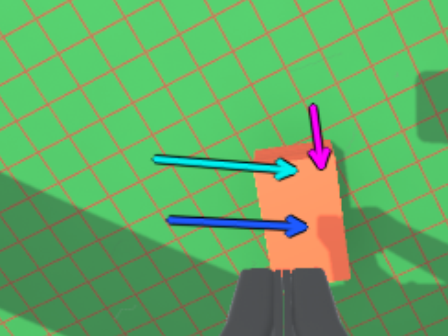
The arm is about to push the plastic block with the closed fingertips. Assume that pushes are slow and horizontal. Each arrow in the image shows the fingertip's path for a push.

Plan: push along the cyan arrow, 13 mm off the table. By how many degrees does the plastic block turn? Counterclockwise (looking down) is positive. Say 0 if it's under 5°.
-37
